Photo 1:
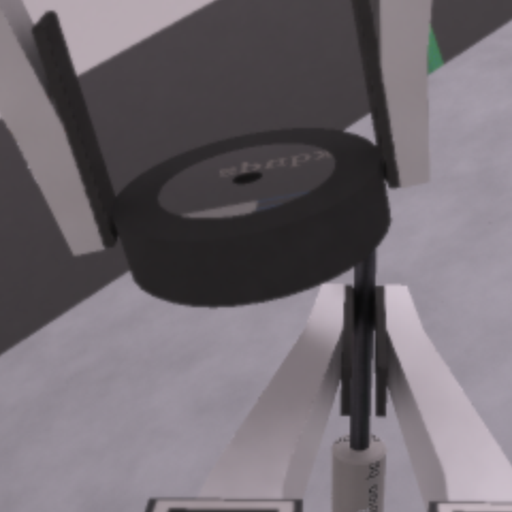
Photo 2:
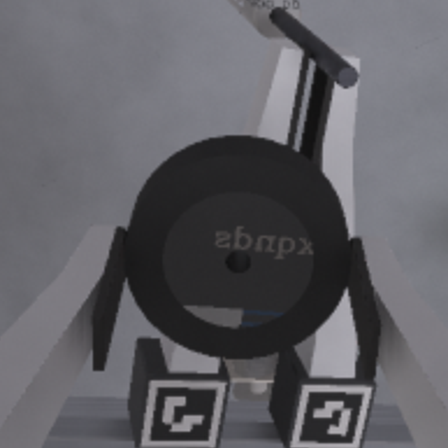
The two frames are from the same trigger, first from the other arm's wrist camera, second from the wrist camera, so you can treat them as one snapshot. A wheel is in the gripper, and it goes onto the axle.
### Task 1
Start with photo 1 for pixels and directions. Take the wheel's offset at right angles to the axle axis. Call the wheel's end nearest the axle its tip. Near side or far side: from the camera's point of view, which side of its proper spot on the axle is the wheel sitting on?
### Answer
Near side
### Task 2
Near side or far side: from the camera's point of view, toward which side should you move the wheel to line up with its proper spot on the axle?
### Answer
Far side
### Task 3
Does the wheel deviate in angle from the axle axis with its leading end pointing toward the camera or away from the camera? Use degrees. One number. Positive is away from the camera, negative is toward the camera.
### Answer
+2.8
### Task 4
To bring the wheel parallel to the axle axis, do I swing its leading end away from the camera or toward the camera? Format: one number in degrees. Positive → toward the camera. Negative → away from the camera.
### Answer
+2.8
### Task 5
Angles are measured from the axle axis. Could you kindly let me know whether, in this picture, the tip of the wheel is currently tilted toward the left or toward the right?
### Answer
The tip is tilted toward the right.
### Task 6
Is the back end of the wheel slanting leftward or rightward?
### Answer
It slants leftward.
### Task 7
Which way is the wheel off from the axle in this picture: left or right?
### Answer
left
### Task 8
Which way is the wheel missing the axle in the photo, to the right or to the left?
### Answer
It's missing it to the left.
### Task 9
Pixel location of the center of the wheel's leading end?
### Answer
(263, 242)
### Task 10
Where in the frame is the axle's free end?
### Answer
(367, 199)
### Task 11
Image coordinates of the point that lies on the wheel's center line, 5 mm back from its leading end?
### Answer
(255, 210)
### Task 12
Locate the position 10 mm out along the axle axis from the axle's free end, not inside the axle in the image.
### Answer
(369, 142)
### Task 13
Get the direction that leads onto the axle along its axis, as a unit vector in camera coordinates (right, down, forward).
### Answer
[-0.04, 0.91, 0.42]
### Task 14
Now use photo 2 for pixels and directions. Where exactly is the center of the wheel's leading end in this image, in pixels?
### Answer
(238, 236)
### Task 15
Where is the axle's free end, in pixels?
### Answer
(347, 77)
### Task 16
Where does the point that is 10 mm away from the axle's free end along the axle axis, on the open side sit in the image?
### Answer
(365, 93)
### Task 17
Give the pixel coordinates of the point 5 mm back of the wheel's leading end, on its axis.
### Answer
(238, 248)
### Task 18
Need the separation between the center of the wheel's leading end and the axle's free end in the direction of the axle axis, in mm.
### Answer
3.7 mm
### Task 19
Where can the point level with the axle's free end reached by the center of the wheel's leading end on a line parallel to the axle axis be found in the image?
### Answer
(234, 227)
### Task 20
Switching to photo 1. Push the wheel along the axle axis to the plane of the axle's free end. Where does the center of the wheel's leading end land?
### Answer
(263, 266)
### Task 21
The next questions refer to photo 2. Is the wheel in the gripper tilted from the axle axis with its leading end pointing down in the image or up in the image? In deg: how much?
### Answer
Up, 1.0°
